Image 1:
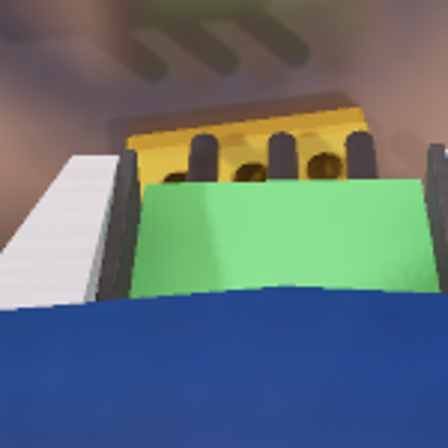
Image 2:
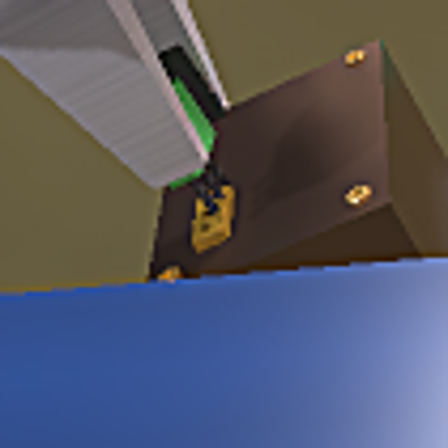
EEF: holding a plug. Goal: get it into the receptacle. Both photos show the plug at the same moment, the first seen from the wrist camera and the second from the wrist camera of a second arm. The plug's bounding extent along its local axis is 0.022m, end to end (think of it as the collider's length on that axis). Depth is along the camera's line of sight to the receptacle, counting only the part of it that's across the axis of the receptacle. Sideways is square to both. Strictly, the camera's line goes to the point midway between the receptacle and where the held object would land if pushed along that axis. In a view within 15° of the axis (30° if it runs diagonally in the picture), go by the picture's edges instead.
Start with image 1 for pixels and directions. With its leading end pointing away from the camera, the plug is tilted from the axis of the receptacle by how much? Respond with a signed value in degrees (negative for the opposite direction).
-2.7
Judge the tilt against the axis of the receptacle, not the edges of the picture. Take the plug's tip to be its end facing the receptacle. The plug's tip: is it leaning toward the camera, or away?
toward
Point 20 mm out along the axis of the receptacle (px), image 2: (152, 127)
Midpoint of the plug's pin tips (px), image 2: (220, 197)
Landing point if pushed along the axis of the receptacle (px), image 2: (228, 209)
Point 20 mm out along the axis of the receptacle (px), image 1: (277, 360)
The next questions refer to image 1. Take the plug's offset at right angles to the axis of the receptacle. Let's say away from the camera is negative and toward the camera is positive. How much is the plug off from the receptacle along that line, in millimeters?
+4 mm
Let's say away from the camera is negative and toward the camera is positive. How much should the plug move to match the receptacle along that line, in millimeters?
-4 mm
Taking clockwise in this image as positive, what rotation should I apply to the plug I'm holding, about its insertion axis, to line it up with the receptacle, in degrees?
-4.5°
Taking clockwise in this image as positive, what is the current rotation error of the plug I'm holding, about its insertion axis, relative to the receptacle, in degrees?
+4.5°
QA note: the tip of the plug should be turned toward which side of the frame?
Left
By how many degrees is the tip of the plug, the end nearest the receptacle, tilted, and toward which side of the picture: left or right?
5.0° to the right
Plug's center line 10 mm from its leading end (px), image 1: (283, 235)
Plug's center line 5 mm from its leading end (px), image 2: (205, 176)
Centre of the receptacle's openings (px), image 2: (209, 211)
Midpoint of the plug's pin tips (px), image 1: (282, 144)
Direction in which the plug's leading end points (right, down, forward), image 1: [-0.01, -0.62, 0.79]
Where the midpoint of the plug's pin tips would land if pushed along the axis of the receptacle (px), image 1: (278, 124)
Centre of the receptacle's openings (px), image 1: (252, 180)
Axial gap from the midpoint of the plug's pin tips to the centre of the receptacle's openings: 3 mm
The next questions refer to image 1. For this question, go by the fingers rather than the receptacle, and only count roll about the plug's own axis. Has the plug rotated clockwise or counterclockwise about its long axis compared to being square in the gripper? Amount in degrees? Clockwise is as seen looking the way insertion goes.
0.0 degrees
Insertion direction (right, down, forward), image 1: [-0.09, -0.57, 0.82]
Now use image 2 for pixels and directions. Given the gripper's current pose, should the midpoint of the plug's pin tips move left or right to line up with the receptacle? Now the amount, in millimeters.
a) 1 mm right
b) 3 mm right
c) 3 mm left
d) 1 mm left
c
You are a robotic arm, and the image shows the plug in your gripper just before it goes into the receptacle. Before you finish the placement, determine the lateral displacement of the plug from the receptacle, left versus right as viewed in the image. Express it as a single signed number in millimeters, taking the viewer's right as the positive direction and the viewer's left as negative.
+3 mm
